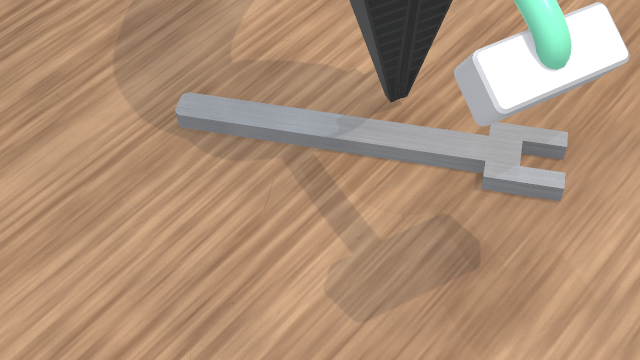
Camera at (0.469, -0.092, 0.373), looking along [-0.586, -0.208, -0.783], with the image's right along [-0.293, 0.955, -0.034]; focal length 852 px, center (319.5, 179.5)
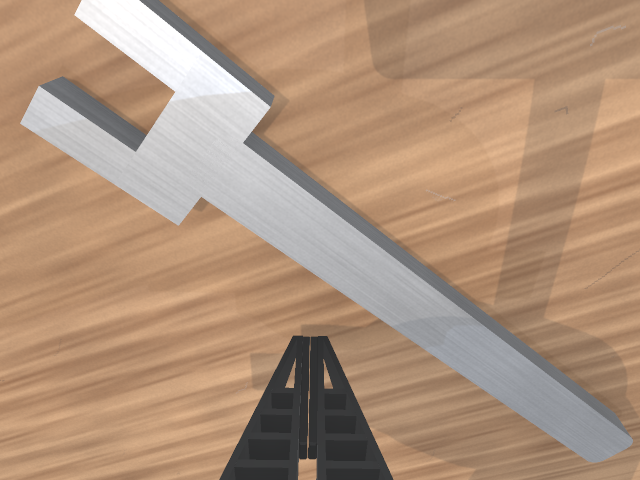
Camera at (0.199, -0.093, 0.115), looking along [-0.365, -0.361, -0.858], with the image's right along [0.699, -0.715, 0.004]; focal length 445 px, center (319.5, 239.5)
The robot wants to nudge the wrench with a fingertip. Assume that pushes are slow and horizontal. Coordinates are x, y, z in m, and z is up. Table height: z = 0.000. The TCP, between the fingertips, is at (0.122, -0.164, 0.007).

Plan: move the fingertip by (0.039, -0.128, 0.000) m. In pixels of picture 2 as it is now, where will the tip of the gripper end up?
(607, 455)

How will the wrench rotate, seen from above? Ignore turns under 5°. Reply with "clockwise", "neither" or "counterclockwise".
neither

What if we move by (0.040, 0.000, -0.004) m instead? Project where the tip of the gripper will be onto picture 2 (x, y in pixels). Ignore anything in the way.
(399, 264)

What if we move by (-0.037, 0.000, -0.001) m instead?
(240, 395)

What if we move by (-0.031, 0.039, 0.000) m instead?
(158, 333)

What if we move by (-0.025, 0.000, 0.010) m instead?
(256, 404)
